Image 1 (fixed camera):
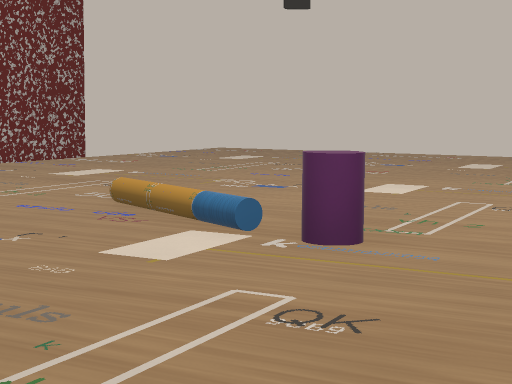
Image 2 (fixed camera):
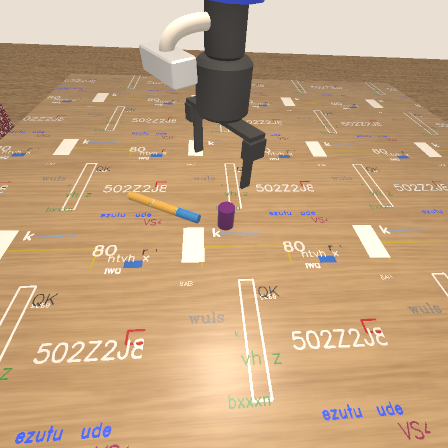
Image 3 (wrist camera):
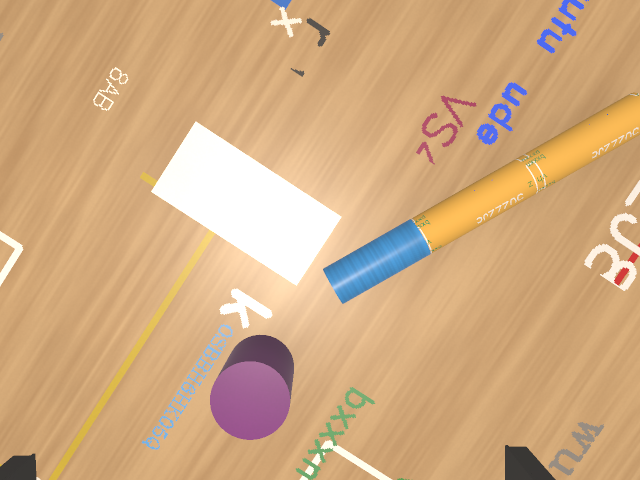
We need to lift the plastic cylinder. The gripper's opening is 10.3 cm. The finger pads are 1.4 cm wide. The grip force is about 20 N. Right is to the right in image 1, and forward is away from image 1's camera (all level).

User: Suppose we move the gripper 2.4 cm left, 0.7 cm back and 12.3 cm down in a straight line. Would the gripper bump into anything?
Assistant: Yes.
